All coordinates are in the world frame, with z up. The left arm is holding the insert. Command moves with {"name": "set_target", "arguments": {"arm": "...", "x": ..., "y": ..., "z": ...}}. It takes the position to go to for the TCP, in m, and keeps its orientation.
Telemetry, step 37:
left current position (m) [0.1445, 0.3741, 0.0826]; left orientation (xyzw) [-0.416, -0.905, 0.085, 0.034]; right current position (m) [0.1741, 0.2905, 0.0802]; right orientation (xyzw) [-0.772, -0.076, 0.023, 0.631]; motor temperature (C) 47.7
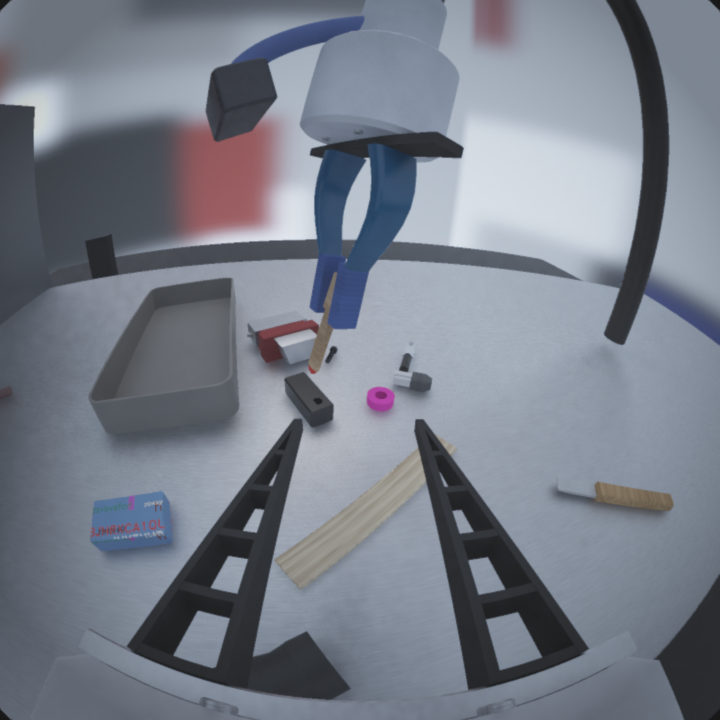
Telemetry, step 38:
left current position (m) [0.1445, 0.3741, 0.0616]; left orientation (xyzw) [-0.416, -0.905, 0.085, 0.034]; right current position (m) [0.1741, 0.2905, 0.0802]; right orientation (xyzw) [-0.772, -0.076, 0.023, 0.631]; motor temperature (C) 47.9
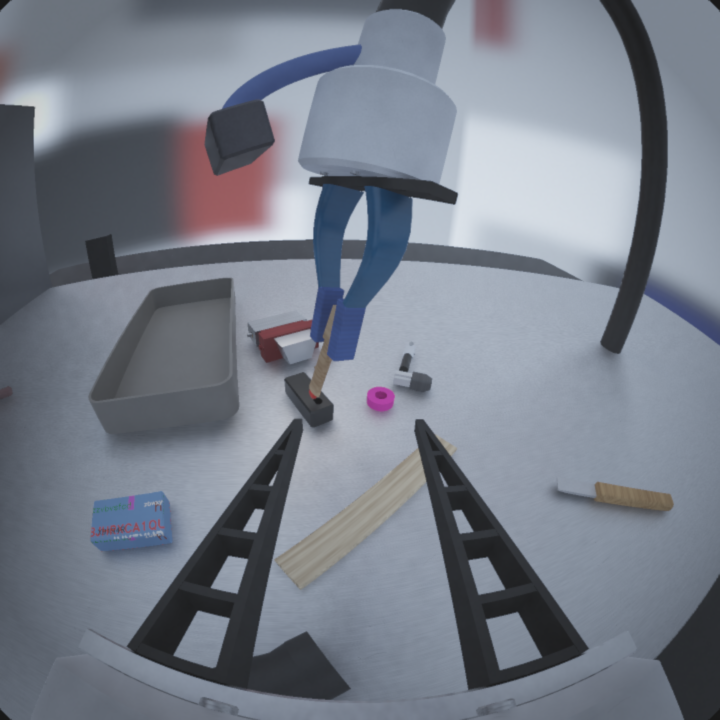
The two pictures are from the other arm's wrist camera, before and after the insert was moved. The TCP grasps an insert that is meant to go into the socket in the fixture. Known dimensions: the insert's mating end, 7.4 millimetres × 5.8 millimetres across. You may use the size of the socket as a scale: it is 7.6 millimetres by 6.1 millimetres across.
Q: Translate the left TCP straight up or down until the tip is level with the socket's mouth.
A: {"name": "set_target", "arguments": {"arm": "left", "x": 0.1445, "y": 0.3741, "z": 0.0551}}
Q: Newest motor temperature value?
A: 47.9 C
